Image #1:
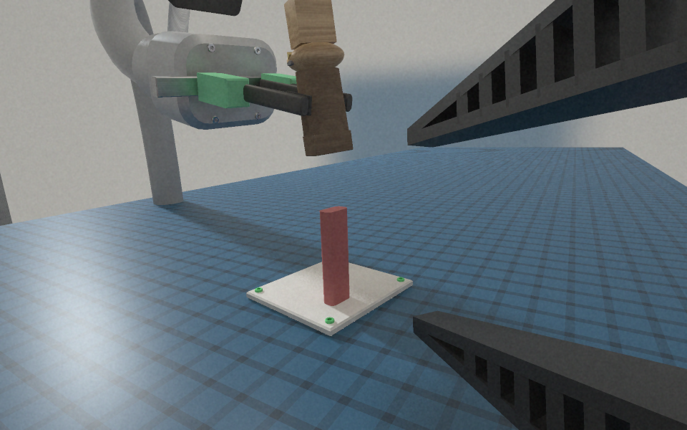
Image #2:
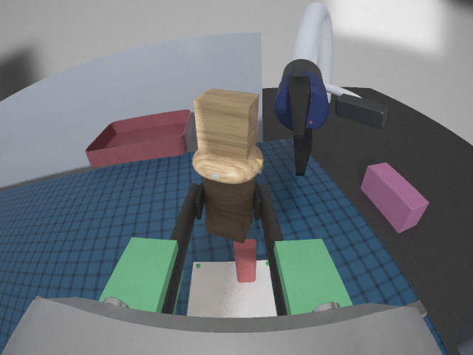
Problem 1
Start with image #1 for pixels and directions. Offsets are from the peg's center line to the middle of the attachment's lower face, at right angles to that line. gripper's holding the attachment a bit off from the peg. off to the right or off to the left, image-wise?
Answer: to the left

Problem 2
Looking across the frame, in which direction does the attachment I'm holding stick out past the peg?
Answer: To the left.

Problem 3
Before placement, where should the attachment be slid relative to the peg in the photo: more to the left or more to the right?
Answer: It should be slid more to the right.

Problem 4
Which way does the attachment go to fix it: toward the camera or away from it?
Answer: Toward the camera, 12.9 mm.

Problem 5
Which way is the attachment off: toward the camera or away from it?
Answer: Away from the camera, 12.9 mm.

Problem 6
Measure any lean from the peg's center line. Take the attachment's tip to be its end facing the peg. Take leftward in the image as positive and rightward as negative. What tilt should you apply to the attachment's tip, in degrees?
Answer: 6°

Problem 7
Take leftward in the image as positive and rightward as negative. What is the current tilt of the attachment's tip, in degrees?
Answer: -6°

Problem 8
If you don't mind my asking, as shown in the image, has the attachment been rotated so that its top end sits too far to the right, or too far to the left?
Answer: Its top end sits 6° too far to the left.
